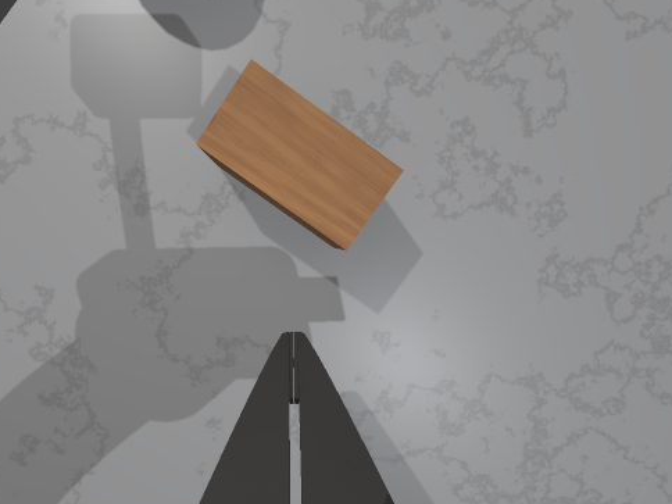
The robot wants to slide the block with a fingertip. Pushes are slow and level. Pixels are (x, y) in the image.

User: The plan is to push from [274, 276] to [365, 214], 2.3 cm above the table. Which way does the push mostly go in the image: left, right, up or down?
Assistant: right

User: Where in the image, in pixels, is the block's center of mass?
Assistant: [298, 168]

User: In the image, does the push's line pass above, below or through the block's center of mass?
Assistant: Below it

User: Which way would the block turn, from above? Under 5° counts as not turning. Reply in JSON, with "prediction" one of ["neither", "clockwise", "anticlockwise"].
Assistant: {"prediction": "anticlockwise"}
